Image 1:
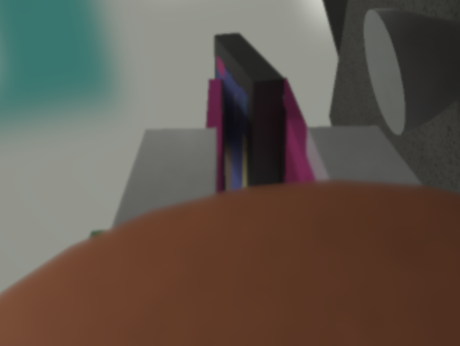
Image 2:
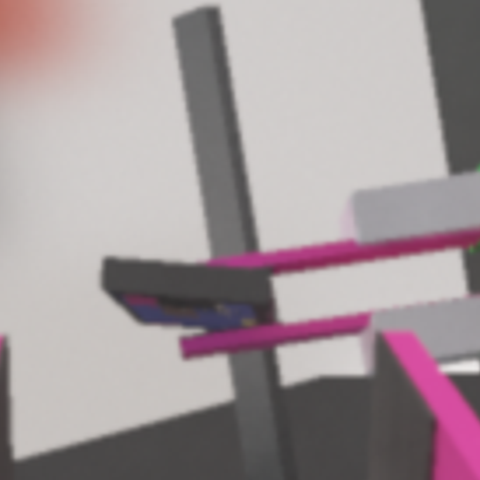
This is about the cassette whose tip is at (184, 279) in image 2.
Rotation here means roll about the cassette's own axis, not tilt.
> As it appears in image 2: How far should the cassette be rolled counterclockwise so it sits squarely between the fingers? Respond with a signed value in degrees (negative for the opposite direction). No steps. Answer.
+14

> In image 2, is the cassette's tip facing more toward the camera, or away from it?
toward
